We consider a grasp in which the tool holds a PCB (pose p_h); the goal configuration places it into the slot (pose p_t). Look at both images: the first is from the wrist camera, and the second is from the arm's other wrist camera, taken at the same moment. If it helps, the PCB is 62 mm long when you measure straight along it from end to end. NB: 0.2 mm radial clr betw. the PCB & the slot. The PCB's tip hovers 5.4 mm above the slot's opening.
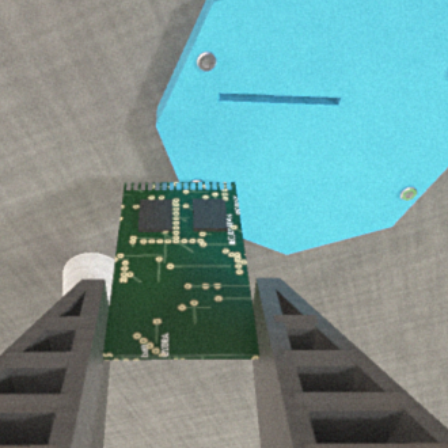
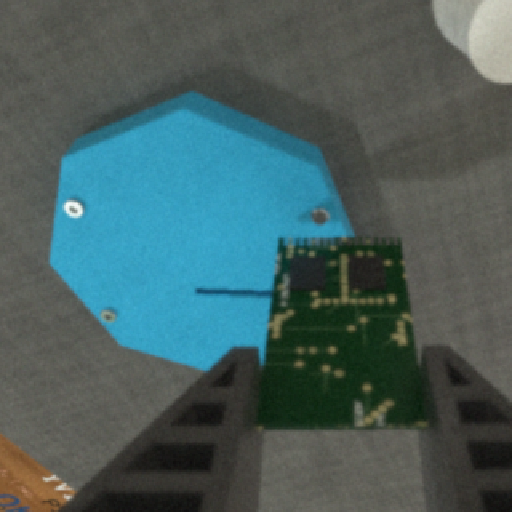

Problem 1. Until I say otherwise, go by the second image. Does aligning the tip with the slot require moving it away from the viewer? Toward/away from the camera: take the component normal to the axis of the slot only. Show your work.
The second image: tip at [339, 239], slot at [250, 293]
The first image: tip at [179, 184], slot at [279, 100]
Let g be the gap along the axis, d the offset away from the second image's camera, and s the offset to the right in the second image
s ≈ 23.0 mm
In the second image it looks -18.0 mm out along the axis: 0.63 g + 0.78 d - 0.08 s = -18.0
In the first image it looks 11.2 mm out along the axis: 0.45 g - 0.77 d - 0.46 s = 11.2
Solving: g = 5.4 mm, d = -25.1 mm
Final answer: yes
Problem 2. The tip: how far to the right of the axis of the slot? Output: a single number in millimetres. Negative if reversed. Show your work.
Tip at [339, 239], slot at [250, 293]
Gap along the axis ≈ 5.4 mm
Pushed straight in, it lands at [339, 228]
Its miss has a component of 82.6 px to the right
Scale that way ≈ 3.58 px/mm
Offset = 82.6 / 3.58 = 23.1 mm
Final answer: +23.1
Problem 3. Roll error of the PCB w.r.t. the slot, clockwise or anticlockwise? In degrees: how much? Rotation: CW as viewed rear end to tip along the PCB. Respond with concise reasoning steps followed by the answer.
Across its tip, its midline runs from [279, 239] to [400, 238]
Matched to the slot, that would run from [279, 237] to [399, 241]
So it's rolled about 3° anticlockwise
Final answer: 3 degrees anticlockwise
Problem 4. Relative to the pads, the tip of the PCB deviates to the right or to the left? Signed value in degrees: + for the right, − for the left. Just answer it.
0
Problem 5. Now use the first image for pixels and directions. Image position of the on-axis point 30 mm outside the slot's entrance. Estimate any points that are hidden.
[298, 160]
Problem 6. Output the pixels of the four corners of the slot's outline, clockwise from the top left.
[219, 94], [341, 98], [339, 106], [218, 101]
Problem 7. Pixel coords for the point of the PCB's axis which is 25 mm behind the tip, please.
[180, 239]
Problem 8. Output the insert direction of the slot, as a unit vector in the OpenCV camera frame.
[0.00, -0.71, 0.70]
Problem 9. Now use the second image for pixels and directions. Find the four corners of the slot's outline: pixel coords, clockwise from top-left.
[195, 289], [304, 292], [304, 298], [196, 294]
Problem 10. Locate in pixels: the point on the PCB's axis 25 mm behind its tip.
[340, 299]
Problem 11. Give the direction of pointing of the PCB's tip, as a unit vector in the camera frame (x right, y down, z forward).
[0.00, -0.71, 0.70]
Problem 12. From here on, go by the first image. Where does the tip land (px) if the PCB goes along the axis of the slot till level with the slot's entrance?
[179, 173]
